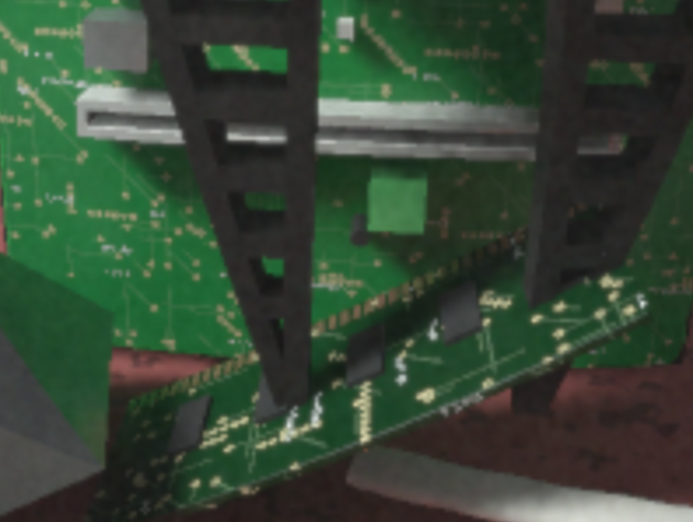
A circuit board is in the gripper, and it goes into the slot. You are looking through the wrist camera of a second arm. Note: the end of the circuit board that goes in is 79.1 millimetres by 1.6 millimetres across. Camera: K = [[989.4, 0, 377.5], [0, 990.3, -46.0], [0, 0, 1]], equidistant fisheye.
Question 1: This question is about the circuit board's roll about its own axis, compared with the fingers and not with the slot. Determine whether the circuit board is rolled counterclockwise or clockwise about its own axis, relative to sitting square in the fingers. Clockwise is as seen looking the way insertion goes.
Counterclockwise
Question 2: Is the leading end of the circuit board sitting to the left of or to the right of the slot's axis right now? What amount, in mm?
Right, 2.0 mm
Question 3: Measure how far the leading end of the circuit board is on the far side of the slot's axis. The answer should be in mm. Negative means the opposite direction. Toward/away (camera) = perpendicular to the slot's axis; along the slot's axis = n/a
+24.4
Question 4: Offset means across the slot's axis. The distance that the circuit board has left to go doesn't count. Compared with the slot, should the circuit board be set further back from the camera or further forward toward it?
Further forward
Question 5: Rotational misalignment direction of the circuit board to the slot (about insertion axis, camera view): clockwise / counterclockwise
counterclockwise
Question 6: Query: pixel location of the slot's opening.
(347, 135)
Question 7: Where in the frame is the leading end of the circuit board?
(350, 312)
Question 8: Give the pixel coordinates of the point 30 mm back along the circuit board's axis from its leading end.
(344, 435)
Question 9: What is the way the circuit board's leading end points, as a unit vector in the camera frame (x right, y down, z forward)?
[0.00, -0.18, 0.98]
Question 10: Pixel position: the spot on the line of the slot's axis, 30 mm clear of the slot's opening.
(340, 222)
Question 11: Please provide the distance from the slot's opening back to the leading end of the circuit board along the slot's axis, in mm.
10.6 mm
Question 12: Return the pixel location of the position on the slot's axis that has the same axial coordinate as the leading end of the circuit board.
(345, 162)
